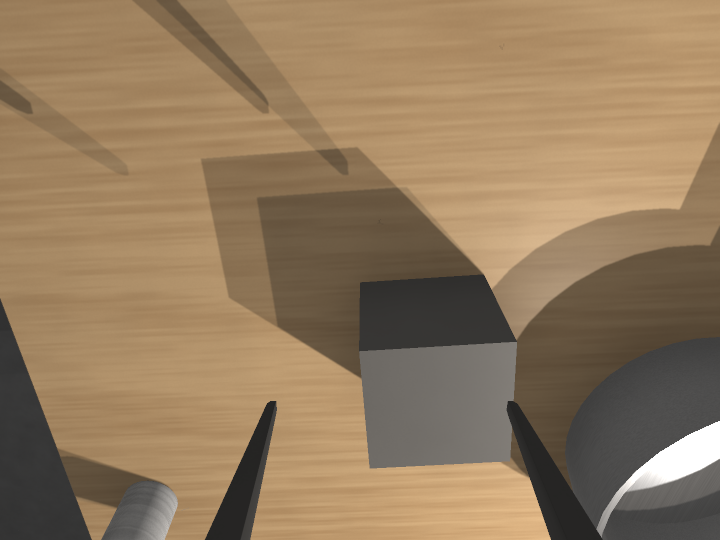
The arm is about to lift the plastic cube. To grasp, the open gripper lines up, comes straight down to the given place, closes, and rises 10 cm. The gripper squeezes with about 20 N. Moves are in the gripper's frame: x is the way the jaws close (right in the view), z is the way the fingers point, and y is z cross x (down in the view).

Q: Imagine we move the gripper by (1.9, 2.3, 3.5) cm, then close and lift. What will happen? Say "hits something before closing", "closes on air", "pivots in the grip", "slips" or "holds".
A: holds

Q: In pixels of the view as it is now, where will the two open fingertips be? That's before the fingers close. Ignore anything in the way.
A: (336, 395) and (524, 395)

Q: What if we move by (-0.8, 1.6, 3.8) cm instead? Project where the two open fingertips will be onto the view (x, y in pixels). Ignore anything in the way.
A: (273, 377) and (461, 377)

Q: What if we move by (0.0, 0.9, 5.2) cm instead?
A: (295, 345) and (475, 345)

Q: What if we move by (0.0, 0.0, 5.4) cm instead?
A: (294, 326) and (476, 326)

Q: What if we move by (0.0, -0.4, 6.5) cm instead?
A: (297, 306) and (472, 306)
